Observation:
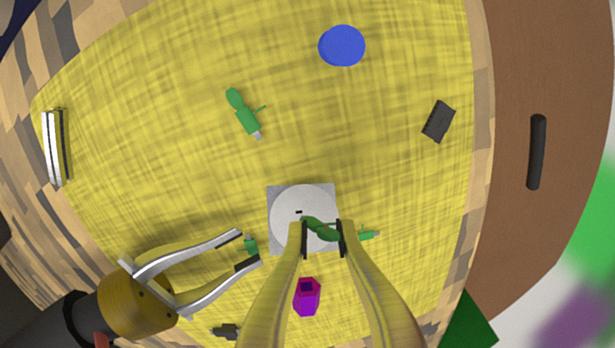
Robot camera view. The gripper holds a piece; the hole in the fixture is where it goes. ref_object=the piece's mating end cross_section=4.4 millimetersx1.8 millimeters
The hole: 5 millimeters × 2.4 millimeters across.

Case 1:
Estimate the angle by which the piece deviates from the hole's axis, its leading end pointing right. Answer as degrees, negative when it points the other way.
-14
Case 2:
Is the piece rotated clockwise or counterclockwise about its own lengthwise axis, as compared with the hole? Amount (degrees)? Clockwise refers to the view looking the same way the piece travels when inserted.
Unclear from this view: somewhere between 20° clockwise and 19° counterclockwise. A closer look or another angle would help.
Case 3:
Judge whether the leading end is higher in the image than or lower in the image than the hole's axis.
Lower
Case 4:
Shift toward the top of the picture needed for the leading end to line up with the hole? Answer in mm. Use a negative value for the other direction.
3.6
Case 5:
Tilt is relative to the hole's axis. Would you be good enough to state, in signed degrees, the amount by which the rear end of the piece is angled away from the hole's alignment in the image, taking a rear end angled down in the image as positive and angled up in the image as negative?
+16°
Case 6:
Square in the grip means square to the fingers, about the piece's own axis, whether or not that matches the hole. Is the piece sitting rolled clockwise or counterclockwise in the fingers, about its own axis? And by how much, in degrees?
Can't tell exactly from this view: somewhere between 38° clockwise and 1° counterclockwise. I'd look again from closer, or from another side.
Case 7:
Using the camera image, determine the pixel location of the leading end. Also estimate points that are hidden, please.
(303, 216)
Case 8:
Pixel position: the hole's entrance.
(298, 212)
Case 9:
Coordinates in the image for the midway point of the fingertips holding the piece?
(321, 224)
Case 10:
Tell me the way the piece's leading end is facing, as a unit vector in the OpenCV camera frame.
[-0.37, -0.10, 0.92]
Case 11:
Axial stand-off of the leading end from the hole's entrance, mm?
Unclear when looking along the axis: probably 11 to 29 mm. A side view would help.
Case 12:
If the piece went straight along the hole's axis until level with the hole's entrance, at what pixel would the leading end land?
(299, 217)
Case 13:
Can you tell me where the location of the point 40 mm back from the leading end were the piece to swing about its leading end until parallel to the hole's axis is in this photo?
(313, 215)
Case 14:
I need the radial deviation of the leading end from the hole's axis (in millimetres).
3.7 mm
